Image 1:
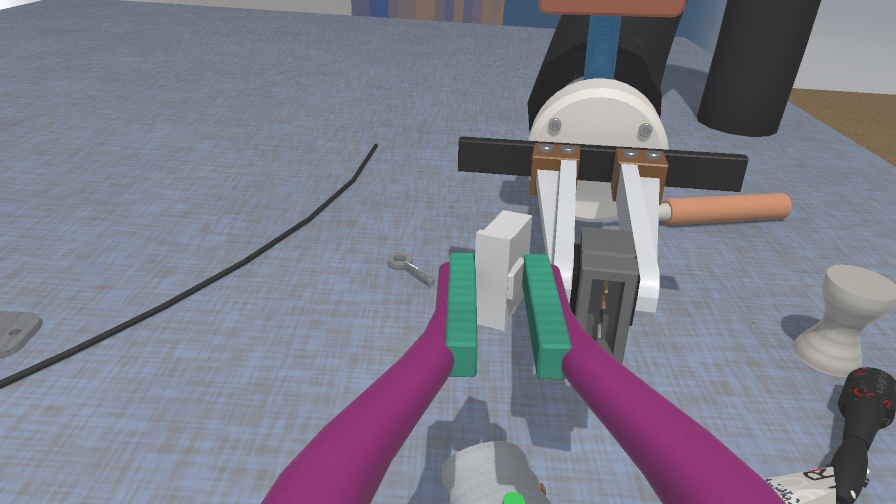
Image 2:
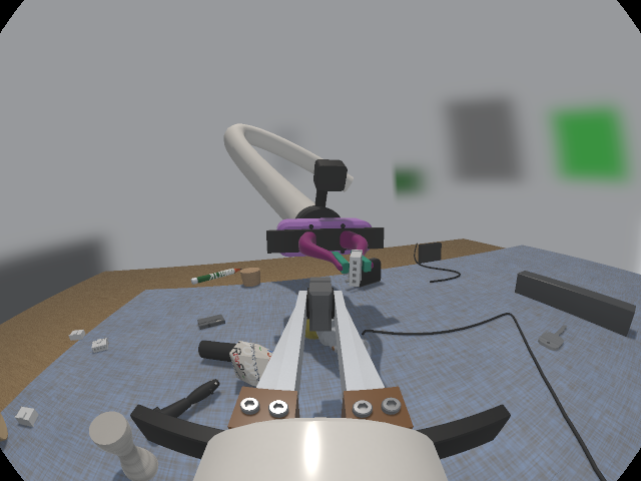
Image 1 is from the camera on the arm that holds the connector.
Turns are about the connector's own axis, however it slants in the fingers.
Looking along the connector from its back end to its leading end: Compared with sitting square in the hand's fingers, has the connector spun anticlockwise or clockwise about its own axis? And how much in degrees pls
0.2° clockwise

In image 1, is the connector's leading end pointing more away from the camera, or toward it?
away
